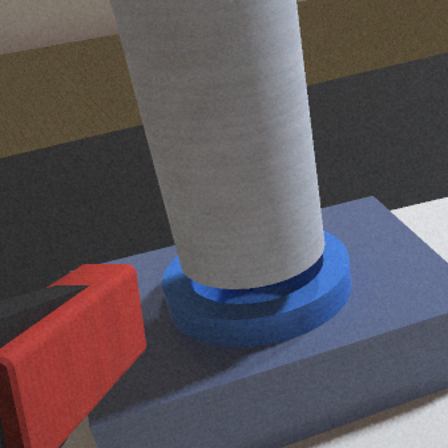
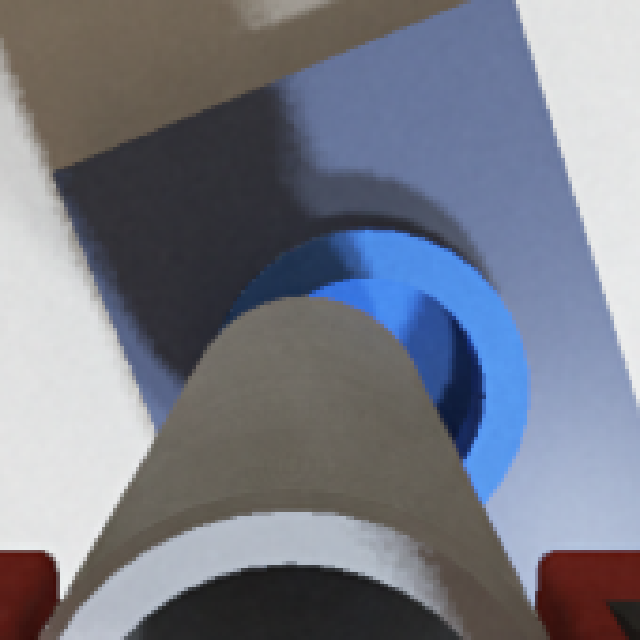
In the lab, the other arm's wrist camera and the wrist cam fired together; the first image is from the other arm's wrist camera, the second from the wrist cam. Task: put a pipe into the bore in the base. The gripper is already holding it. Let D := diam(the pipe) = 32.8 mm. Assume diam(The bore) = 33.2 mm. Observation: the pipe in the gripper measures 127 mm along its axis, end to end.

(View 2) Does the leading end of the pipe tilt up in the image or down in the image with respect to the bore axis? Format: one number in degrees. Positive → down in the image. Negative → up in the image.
0

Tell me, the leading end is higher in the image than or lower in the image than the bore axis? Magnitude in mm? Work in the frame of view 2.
1.5 mm lower
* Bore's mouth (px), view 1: (256, 265)
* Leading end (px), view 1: (253, 250)
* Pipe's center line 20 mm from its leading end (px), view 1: (237, 166)
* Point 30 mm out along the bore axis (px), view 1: (234, 148)
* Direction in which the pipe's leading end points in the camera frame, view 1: [0.06, 0.81, 0.58]
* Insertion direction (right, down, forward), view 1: [0.07, 0.81, 0.58]
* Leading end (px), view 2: (305, 419)
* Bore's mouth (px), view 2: (367, 398)
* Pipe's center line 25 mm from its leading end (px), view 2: (304, 452)
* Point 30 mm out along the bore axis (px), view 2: (375, 434)
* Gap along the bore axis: 9.1 mm
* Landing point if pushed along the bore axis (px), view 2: (306, 409)
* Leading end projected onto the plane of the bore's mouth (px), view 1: (259, 284)
